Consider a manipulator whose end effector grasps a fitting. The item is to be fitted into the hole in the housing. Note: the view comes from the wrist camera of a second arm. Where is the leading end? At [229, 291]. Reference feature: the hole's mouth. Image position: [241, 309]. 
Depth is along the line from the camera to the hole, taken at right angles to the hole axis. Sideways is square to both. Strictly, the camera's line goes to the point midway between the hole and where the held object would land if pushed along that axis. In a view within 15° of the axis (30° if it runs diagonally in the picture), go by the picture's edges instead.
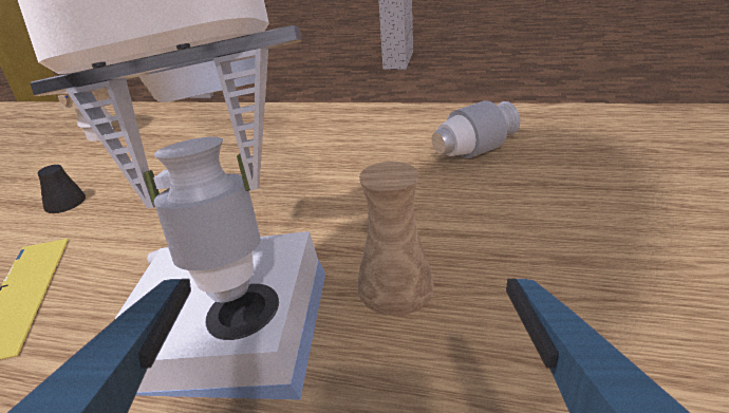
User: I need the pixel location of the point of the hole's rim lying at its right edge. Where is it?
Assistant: [264, 298]
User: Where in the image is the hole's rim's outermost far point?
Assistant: [235, 295]
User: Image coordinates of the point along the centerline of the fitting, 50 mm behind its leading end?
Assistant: [202, 195]
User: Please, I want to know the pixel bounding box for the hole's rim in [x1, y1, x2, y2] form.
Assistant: [218, 291, 265, 327]
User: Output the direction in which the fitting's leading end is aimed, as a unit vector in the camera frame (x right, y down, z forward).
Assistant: [0.15, 0.92, 0.37]
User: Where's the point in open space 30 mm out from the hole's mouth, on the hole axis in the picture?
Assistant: [221, 262]
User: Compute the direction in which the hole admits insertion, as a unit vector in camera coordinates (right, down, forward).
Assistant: [0.21, 0.83, 0.52]
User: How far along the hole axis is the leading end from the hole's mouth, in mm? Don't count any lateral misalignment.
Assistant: 12 mm
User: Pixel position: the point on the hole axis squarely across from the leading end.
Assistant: [233, 291]
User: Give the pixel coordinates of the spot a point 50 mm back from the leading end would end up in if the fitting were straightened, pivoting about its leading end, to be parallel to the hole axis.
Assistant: [191, 206]
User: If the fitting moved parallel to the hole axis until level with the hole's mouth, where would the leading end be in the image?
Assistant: [237, 309]
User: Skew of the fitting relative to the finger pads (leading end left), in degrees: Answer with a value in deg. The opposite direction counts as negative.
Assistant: 3
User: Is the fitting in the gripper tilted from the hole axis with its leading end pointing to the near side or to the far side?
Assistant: Near side
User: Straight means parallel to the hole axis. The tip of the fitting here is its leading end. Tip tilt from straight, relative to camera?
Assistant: 8° toward the camera.
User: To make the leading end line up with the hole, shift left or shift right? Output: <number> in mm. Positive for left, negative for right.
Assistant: -2
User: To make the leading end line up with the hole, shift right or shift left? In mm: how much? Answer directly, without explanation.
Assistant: Right, 2 mm
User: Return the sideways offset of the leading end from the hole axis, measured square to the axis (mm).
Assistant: 2 mm
